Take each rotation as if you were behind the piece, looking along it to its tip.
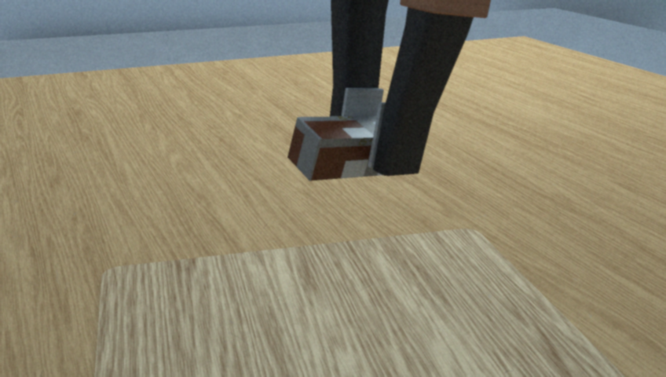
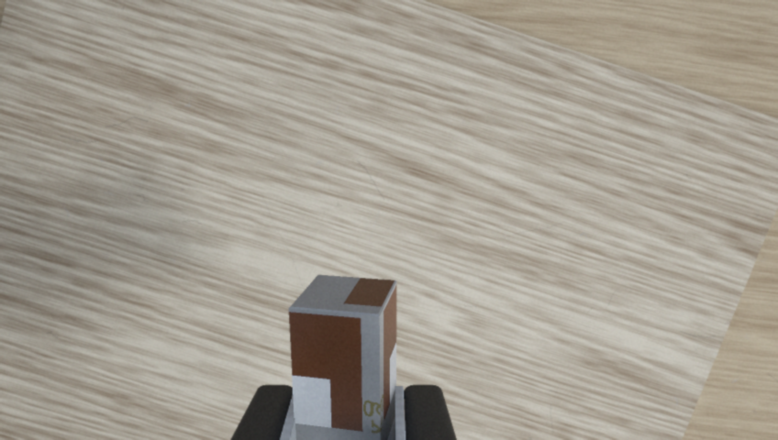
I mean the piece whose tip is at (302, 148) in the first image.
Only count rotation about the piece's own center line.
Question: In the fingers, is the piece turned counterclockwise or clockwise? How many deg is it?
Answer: Counterclockwise, 11°
